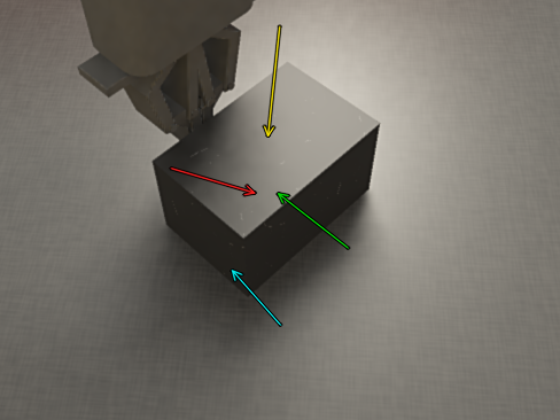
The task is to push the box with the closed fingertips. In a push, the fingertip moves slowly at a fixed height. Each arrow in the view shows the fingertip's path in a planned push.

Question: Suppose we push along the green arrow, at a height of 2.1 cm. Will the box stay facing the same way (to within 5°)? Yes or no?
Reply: Yes
